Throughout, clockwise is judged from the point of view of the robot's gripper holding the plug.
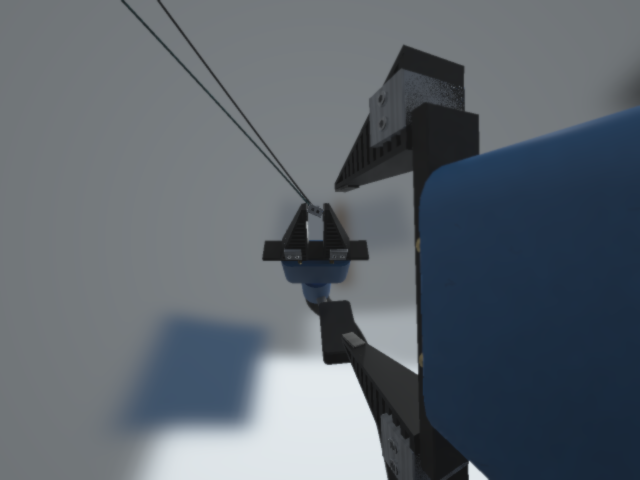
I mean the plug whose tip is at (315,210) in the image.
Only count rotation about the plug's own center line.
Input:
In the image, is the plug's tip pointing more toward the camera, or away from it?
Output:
Toward
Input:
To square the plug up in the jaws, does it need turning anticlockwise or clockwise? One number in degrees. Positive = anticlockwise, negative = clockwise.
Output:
-24
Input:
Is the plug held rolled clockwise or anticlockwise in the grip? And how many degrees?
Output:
Anticlockwise, 24 degrees
